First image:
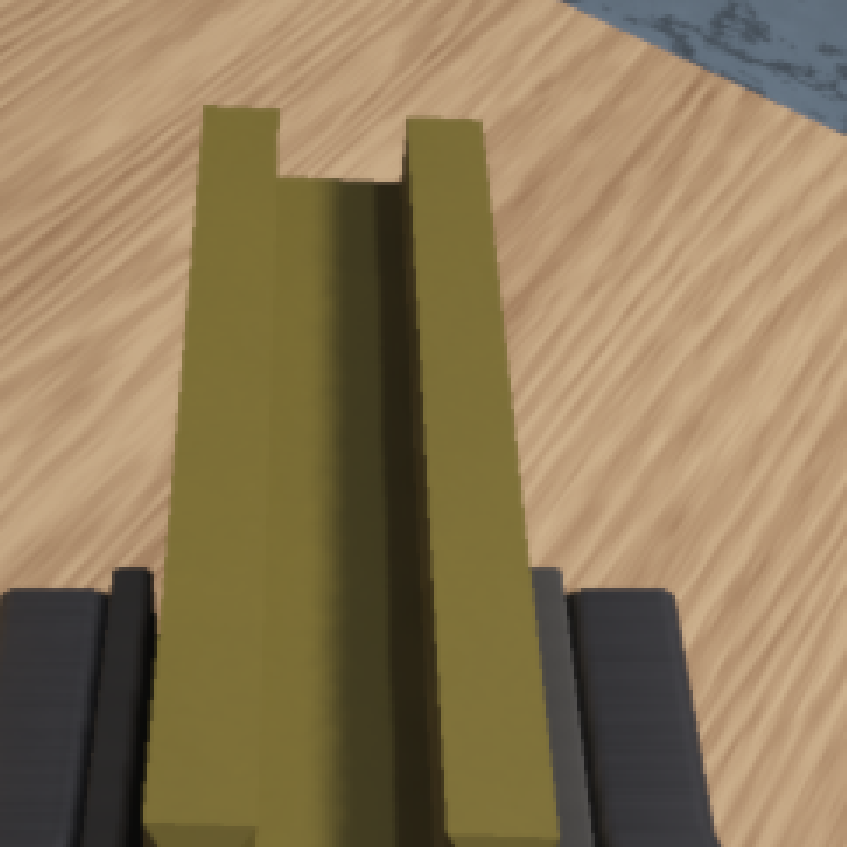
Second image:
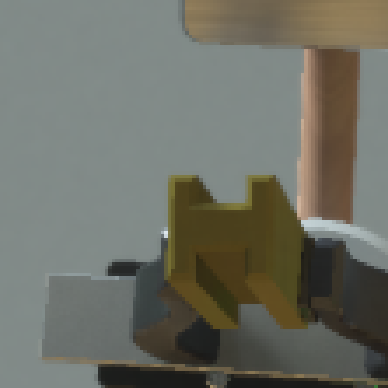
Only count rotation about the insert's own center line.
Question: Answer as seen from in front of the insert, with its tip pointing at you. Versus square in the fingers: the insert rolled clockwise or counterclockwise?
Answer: Counterclockwise
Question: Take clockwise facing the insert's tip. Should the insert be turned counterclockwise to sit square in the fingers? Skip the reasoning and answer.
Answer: No
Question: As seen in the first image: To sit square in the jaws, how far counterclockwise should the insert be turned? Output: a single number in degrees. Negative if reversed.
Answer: +4
